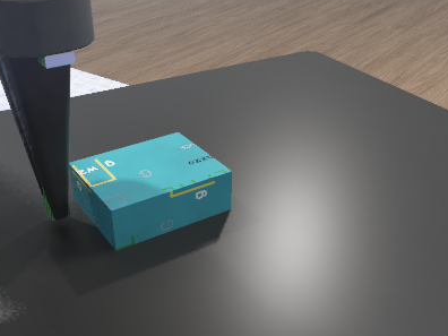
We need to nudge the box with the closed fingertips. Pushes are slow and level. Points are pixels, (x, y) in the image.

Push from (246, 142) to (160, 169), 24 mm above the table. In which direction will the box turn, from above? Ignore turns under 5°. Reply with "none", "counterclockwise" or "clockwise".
none

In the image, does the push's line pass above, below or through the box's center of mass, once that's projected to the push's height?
Through it

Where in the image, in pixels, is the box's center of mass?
(150, 185)

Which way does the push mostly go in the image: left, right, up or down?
left
